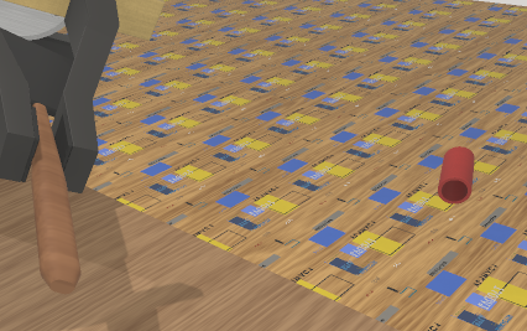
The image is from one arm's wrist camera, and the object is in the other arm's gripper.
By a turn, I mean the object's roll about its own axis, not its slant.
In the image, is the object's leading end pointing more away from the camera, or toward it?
toward
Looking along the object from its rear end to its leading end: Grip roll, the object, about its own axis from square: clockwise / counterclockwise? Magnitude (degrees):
counterclockwise, 10°
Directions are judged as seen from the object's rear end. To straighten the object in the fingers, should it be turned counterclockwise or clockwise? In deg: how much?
clockwise, 10°
